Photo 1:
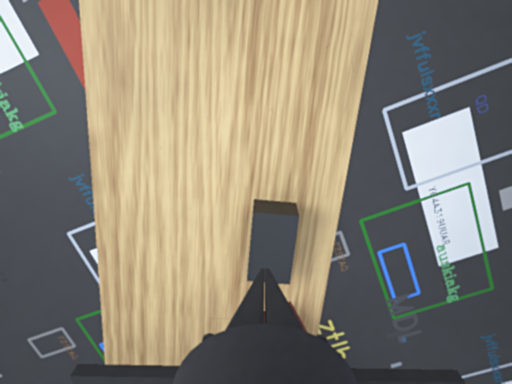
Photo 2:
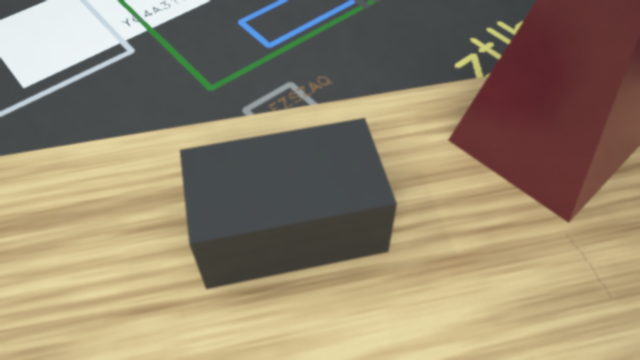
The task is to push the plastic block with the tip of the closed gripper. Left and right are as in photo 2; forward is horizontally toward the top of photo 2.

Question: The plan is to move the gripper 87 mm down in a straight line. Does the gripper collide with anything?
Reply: No
